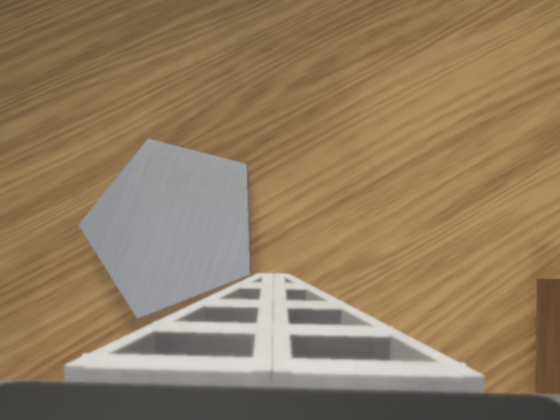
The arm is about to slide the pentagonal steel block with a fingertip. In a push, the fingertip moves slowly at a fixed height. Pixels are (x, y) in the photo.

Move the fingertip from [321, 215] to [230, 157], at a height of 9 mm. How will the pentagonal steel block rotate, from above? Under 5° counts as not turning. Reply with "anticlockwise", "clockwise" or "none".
anticlockwise
